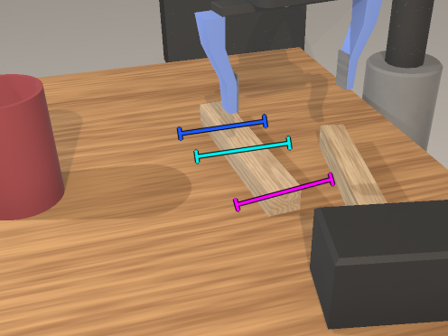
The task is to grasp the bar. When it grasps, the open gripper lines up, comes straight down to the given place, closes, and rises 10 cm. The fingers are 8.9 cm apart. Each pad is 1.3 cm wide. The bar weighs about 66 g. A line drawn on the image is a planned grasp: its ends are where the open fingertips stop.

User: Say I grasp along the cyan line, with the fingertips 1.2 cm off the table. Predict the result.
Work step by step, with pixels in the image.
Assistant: Open fingertips: (196, 156) and (289, 143)
Way in: clear.
The fingers overlap it by 1.0 cm from their tips.
Width at the pads: 2.8 cm
Once gripped, the pads press on it about 5° from head-on.
Weight: about 66 g
Center of mass: (243, 150), 0.1 cm horizontally from the middle of where it's gripped
The pads can hold that.
Answer: It's held firmly, and lifts cleanly.
